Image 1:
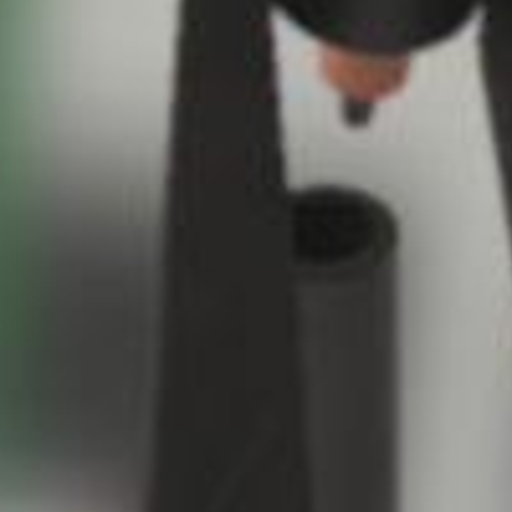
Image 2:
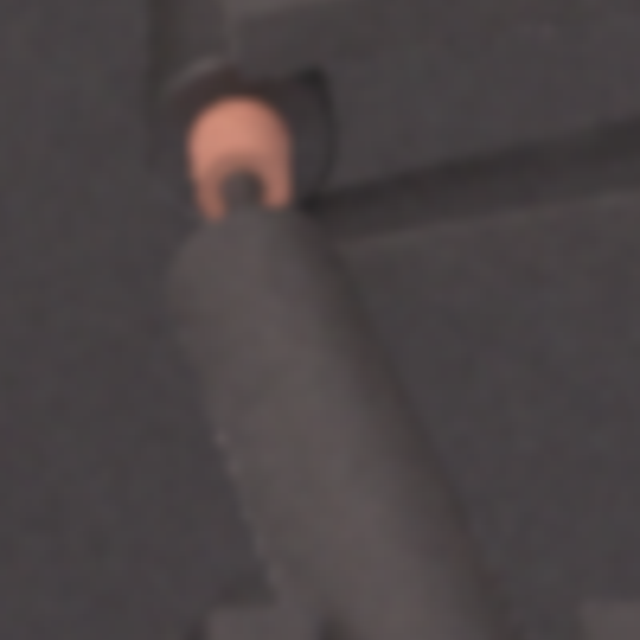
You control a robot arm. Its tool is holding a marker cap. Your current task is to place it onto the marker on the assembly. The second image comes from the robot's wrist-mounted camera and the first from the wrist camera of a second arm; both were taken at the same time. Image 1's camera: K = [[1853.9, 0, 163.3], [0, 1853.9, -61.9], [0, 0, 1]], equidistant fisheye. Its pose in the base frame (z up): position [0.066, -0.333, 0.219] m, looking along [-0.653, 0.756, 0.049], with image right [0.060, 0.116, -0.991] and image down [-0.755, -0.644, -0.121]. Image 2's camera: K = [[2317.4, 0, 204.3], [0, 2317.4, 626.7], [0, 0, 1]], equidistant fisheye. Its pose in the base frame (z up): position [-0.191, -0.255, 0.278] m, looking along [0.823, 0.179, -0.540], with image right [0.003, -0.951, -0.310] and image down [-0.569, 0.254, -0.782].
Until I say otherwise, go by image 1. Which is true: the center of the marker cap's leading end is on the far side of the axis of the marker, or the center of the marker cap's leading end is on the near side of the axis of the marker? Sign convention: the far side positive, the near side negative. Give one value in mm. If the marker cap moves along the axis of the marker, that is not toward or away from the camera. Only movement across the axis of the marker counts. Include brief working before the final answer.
Image 1: leading end at (323, 229), marker at (356, 117)
Image 2: leading end at (253, 279), marker at (244, 221)
Let g be the gap along the axis, d the offset away from image 1's camera, and s the offset to the right in image 1
s ≈ -1.5 mm
In image 1 it looks 9.2 mm out along the axis: 0.7 g - 0.71 d - 0.01 s = 9.2
In image 2 it looks 0.4 mm across the axis (right is positive): -0.96 d + 0.29 s = 0.4
Solving: g = 12.2 mm, d = -0.9 mm
Answer: -0.9
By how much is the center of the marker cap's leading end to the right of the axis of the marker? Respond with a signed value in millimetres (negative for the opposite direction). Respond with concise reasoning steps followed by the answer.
Leading end at (323, 229), marker at (356, 117)
Gap along the axis ≈ 12.2 mm
Pushed straight on, it lands at (335, 123)
Its miss has a component of 20.1 px left
Scale that way ≈ 13.32 px/mm
Offset = 20.1 / 13.32 = 1.5 mm
Answer: -1.5
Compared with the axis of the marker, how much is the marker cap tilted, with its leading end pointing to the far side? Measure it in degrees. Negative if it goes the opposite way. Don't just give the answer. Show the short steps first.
Leading end at (323, 229)
30 mm back along its center line: (332, 485)
If it were straight, that would be at (296, 439)
The difference has a component of 44.7 px to the near side
At about 9.08 px/mm, that's 44.7 / 9.08 = 4.9 mm
Its tail end leans asin(4.9 / 30) = 9° that way, so its leading end points to the far side
Answer: 9
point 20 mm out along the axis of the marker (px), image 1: (334, 284)
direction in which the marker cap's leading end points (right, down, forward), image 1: [-0.08, -0.86, -0.50]
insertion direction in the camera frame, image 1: [0.02, -0.76, -0.65]
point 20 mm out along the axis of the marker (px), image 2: (252, 357)
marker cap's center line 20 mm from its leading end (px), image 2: (325, 445)
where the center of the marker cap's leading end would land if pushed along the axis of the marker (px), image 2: (248, 200)
